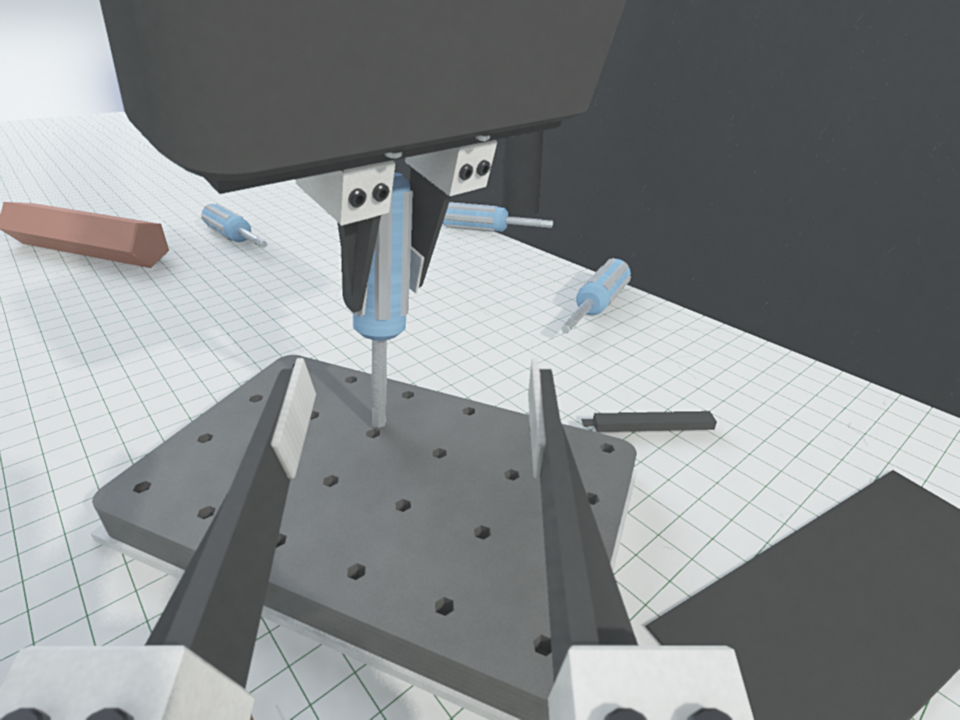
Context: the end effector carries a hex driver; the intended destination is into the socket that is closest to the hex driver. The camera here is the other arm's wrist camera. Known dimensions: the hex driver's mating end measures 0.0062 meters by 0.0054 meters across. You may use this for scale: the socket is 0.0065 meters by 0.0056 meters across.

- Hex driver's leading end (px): (378, 424)
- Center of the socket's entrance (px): (373, 433)
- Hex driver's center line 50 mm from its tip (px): (379, 313)
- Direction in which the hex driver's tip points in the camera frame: [-0.08, 0.91, 0.41]
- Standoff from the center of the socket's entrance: 1 mm
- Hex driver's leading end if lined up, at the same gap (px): (373, 431)
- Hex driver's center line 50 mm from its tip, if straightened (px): (367, 321)

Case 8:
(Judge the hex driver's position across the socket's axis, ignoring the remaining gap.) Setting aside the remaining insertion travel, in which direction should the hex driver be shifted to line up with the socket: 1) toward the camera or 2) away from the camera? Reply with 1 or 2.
1

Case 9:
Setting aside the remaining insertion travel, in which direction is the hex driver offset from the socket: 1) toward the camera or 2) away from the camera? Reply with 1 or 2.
2

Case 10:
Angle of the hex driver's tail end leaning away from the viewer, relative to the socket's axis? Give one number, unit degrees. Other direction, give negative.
7

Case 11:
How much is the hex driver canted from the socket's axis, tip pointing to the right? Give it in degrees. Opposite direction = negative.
-5

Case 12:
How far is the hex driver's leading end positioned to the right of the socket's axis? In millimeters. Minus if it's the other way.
3

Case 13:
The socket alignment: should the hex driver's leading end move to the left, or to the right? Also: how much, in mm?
Left, 3 mm
